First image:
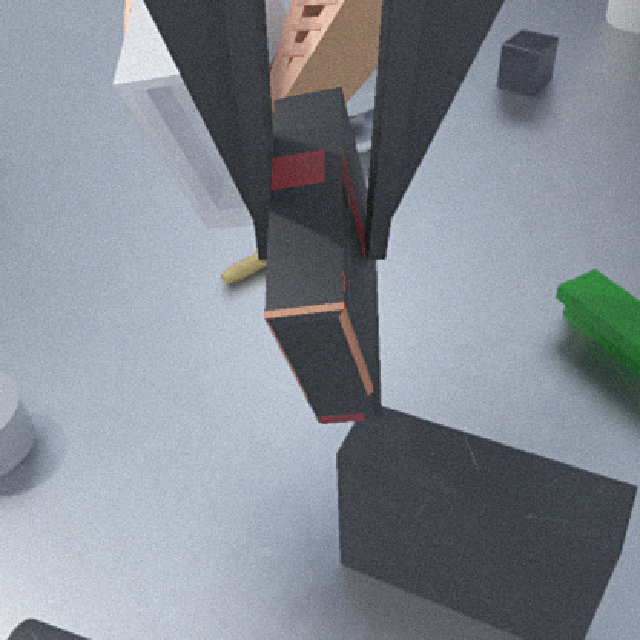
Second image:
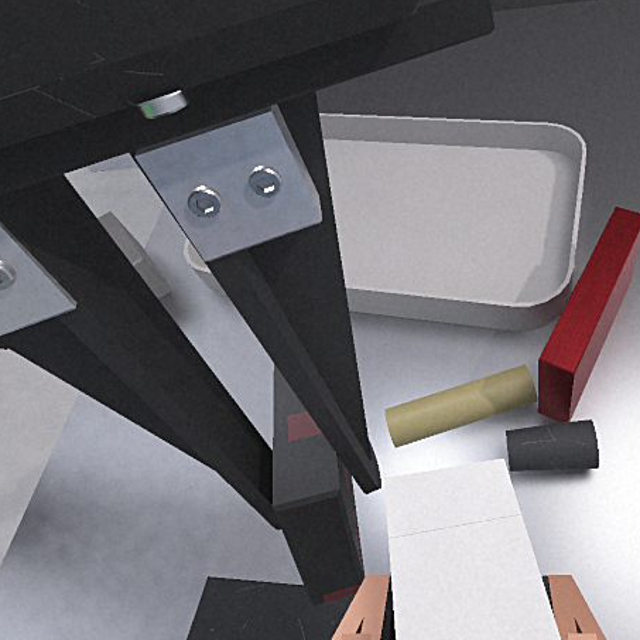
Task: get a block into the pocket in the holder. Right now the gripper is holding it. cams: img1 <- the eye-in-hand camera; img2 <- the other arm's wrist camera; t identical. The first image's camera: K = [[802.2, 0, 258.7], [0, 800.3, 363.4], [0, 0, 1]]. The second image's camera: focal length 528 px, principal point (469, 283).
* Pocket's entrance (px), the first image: (213, 159)
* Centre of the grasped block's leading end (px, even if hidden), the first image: (329, 162)
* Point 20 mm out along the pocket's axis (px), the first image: (199, 240)
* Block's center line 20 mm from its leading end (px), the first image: (329, 244)
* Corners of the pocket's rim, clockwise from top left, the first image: (143, 97), (208, 87), (272, 212), (217, 217)
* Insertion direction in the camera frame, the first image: [0.11, -0.90, 0.41]
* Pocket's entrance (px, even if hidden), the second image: (447, 545)
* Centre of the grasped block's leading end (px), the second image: (325, 555)
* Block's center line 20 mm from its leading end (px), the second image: (319, 473)
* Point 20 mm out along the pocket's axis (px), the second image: (434, 466)
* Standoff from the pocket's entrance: 3 mm
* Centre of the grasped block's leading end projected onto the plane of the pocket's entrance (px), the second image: (324, 572)
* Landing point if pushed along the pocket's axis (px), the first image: (330, 148)
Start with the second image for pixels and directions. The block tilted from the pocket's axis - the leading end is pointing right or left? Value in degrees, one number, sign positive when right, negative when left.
5
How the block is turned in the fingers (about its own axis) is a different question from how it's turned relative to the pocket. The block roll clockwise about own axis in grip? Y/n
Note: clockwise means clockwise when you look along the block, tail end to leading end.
No
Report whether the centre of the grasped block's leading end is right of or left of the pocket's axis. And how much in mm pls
25 mm left
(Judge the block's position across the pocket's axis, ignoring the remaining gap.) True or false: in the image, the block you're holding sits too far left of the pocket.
True
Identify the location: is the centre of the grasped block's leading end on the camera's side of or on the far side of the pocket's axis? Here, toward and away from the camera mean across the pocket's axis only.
Far side
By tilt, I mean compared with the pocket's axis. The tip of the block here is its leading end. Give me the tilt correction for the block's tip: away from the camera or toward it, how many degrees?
Toward the camera, 3°
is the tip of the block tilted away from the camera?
yes
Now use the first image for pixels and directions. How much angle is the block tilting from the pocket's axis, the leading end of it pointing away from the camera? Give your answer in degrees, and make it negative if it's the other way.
5
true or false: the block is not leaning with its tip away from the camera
false
